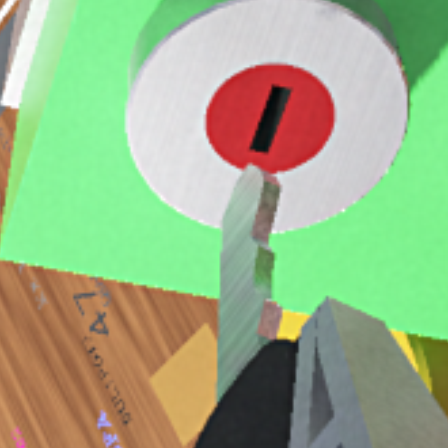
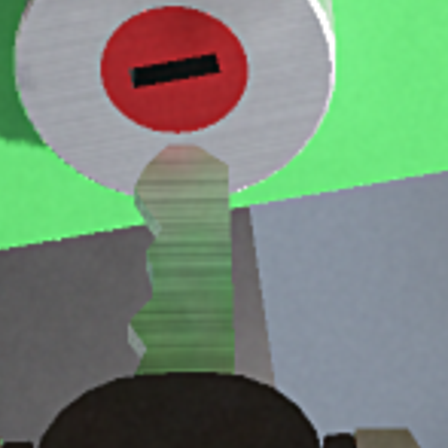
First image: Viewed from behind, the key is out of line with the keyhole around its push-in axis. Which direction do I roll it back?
Counterclockwise

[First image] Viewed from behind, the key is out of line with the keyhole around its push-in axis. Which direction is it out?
Clockwise

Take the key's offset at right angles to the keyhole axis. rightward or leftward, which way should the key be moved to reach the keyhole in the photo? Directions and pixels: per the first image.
rightward

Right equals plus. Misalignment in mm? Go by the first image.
-2.7 mm

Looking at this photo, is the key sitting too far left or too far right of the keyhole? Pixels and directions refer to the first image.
It's sitting too far left.

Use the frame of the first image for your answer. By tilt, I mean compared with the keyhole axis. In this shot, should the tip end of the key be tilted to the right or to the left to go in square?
It should be tilted to the left.

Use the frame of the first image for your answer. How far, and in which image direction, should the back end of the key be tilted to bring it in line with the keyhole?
4° to the right

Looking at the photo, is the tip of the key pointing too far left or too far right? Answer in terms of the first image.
It's pointing too far right.
